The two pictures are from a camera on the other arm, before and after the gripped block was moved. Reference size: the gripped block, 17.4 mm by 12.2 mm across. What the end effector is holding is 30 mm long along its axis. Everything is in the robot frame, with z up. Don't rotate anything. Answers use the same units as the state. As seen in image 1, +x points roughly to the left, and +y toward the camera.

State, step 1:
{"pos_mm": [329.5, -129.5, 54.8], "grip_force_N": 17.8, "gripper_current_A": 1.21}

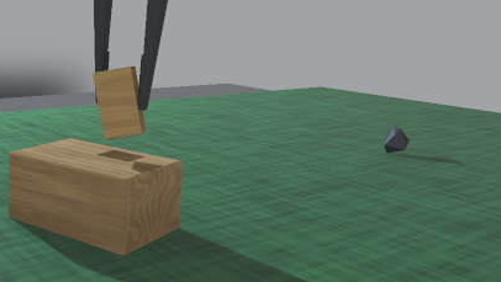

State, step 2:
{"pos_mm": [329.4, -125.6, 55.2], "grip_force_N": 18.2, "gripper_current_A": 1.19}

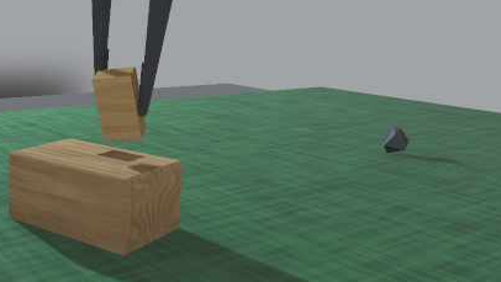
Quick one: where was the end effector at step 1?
[329.5, -129.5, 54.8]

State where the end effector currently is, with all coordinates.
[329.4, -125.6, 55.2]

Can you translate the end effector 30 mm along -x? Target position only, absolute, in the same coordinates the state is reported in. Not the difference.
[299.4, -125.6, 55.2]
